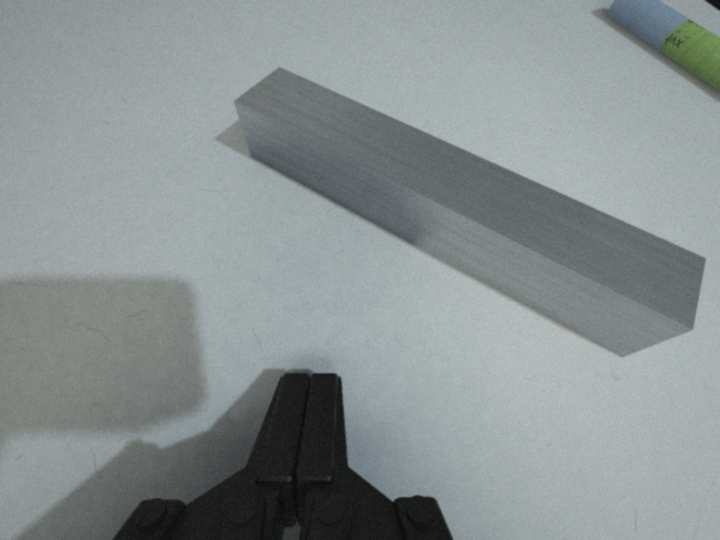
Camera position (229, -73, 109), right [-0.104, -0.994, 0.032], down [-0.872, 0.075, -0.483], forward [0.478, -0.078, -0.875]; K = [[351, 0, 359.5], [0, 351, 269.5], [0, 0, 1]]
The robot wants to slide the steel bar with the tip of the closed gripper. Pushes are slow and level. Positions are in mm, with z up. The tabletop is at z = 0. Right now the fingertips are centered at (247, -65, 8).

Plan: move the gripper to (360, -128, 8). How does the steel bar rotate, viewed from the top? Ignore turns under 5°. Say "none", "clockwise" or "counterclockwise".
clockwise

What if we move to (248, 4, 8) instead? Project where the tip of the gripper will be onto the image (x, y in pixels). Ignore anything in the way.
(43, 416)

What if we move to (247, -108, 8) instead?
(463, 377)
